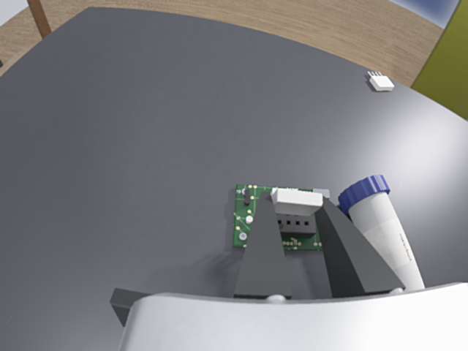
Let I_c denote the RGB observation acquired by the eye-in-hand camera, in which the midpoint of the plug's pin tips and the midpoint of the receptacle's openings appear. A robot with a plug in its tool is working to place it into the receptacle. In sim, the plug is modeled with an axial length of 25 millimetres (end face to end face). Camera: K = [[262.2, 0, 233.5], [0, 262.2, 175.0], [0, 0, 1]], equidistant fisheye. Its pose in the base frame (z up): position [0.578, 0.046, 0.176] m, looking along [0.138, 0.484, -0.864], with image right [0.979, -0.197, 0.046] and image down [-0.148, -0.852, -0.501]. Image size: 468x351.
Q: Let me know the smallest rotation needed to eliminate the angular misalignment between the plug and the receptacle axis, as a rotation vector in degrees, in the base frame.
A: [-6, -5, 0]
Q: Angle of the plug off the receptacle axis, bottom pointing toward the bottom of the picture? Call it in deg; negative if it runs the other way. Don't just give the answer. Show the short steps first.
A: Bottom at (282, 213)
20 mm back along its center line: (296, 201)
If it were straight, that would be at (291, 197)
The difference has a component of 3.7 px toward the bottom of the picture
At about 2.03 px/mm, that's 3.7 / 2.03 = 1.8 mm
Its top leans asin(1.8 / 20) = 5° that way, so its bottom points toward the top of the picture
Final answer: -5
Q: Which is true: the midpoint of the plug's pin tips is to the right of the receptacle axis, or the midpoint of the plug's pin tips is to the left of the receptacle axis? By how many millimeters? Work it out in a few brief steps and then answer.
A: Bottom at (282, 213), receptacle at (293, 222)
Gap along the axis ≈ 5.8 mm
Pushed straight in, it lands at (280, 217)
Its miss has a component of 12.7 px to the left
Scale that way ≈ 1.8 px/mm
Offset = 12.7 / 1.8 = 7.1 mm
Final answer: Left, 7.1 mm
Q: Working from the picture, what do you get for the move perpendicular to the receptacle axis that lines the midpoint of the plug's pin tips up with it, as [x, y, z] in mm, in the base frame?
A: [6.3, -4.2, 0.0]
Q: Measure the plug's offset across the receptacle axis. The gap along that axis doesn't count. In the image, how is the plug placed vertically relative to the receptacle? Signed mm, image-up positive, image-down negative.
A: +2.9 mm
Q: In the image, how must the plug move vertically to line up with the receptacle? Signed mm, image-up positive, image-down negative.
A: -2.9 mm
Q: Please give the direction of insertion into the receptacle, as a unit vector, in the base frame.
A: [0.00, 0.00, -1.00]
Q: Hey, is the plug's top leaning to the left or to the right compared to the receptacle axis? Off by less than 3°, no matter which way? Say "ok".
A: Right
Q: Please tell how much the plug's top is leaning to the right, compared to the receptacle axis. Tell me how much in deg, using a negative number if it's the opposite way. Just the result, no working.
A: 6
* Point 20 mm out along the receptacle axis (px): (303, 208)
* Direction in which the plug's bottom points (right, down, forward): [-0.16, 0.41, 0.90]
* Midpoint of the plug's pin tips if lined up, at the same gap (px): (295, 219)
